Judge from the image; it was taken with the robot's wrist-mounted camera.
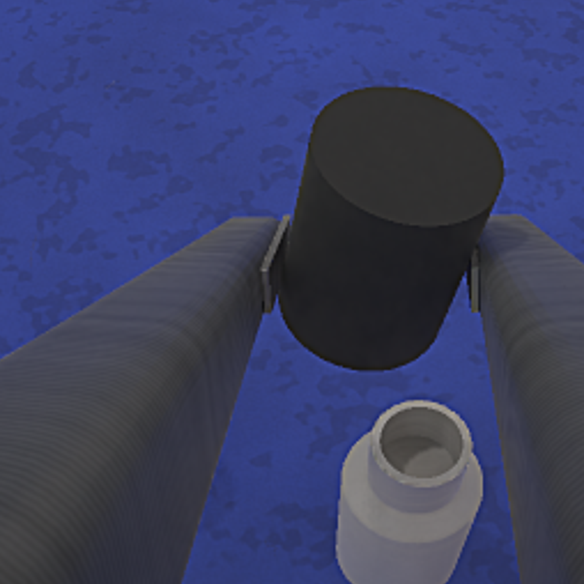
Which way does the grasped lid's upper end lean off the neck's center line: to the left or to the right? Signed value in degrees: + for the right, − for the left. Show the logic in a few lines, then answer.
Leading end at [360, 303]
20 mm back along its center line: [397, 187]
If it were straight, that would be at [371, 184]
The difference has a component of 26.1 px to the right
At about 9.91 px/mm, that's 26.1 / 9.91 = 2.6 mm
Its upper end leans asin(2.6 / 20) = 7° that way, so its leading end points to the left
Answer: 7

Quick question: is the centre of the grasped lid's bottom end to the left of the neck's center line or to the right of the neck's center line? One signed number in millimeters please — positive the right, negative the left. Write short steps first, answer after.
Leading end at [360, 303], neck at [421, 441]
Gap along the axis ≈ 35.0 mm
Pushed straight on, it lands at [348, 442]
Its miss has a component of 72.4 px to the left
Scale that way ≈ 6.84 px/mm
Offset = 72.4 / 6.84 = 10.6 mm
Answer: -10.6

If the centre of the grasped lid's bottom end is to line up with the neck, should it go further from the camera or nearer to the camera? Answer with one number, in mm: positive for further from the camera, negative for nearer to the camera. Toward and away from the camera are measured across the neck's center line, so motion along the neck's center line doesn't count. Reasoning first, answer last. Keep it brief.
Leading end at [360, 303], neck at [421, 441]
Gap along the axis ≈ 35.0 mm
Pushed straight on, it lands at [348, 442]
Its miss has a component of 11.6 px nearer to the camera
Scale that way ≈ 5.81 px/mm
Offset = 11.6 / 5.81 = 2.0 mm
Answer: 2.0

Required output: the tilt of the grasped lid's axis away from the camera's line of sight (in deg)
38°

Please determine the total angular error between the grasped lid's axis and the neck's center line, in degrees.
8°
